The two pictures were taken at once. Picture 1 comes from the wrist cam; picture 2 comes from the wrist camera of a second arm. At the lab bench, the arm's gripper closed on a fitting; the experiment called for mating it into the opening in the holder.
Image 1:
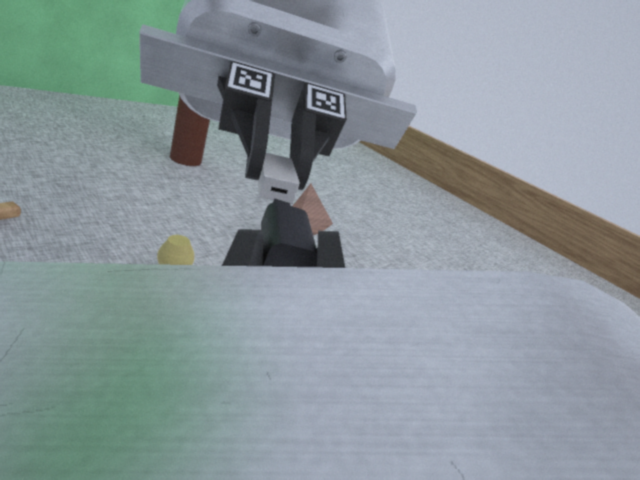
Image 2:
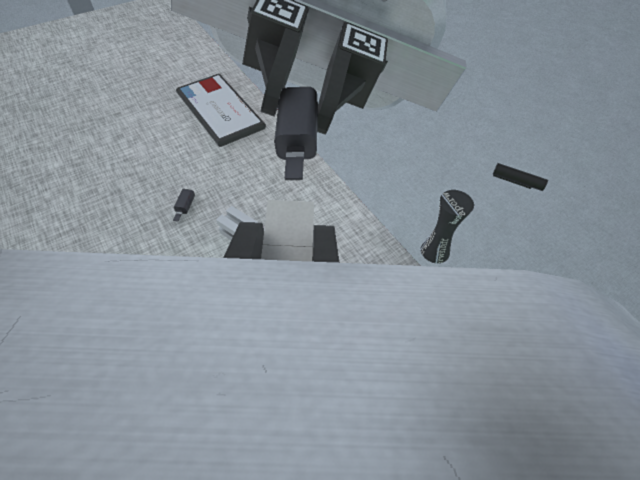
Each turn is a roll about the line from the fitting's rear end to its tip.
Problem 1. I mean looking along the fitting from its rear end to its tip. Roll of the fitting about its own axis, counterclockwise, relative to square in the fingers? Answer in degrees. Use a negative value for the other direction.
-20
